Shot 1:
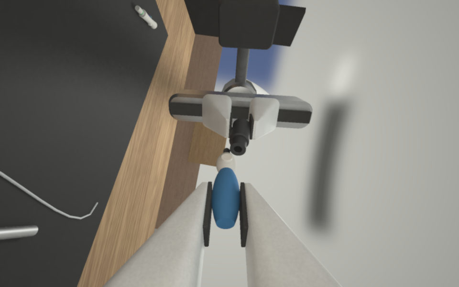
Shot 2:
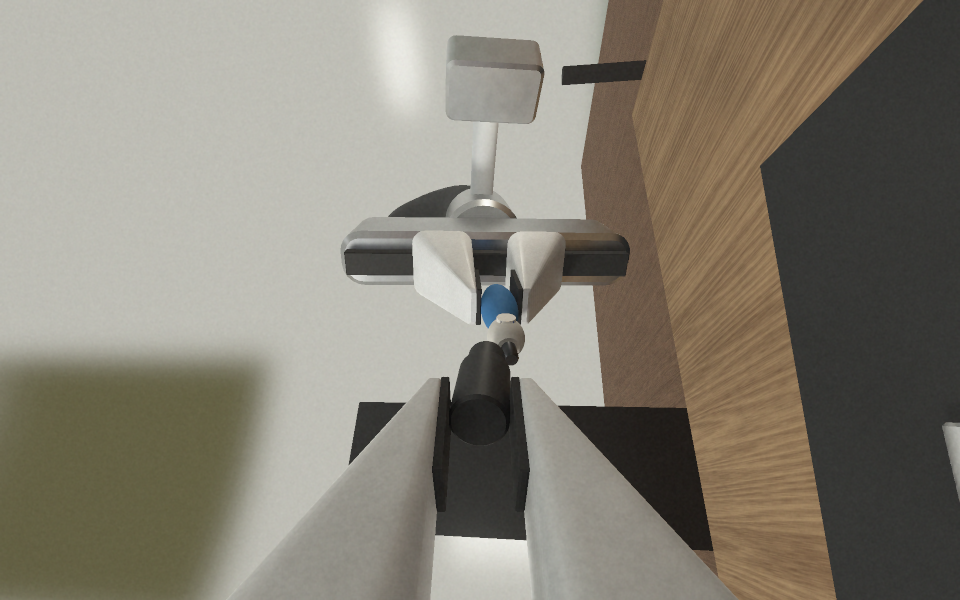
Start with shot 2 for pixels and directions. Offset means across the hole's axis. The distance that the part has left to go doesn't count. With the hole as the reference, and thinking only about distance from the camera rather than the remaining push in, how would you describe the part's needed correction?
Closer to the camera
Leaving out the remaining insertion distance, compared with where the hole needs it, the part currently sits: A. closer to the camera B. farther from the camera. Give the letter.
B
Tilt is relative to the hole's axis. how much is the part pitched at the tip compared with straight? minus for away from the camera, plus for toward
-2°
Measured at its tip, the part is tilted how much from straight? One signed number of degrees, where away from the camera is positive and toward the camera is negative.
+2°
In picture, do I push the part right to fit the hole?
No
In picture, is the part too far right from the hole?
Yes
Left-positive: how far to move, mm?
6.8 mm
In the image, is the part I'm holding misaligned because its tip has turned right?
Yes
